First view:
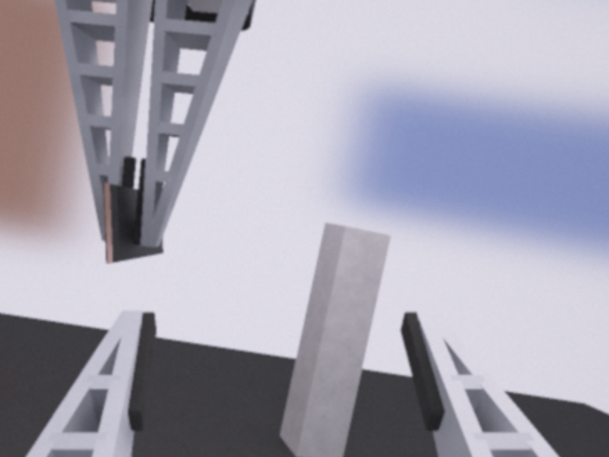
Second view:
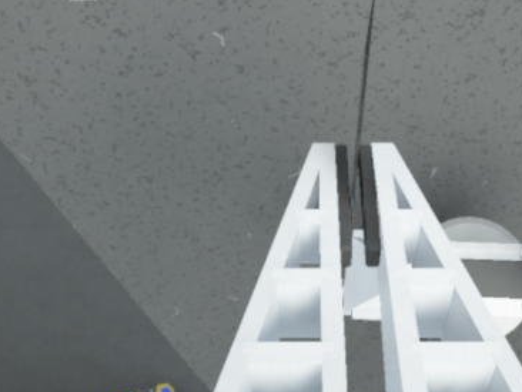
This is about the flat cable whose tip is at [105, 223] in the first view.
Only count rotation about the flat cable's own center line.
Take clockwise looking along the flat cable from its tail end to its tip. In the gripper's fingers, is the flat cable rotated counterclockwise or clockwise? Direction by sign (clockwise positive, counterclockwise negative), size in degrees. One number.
+9
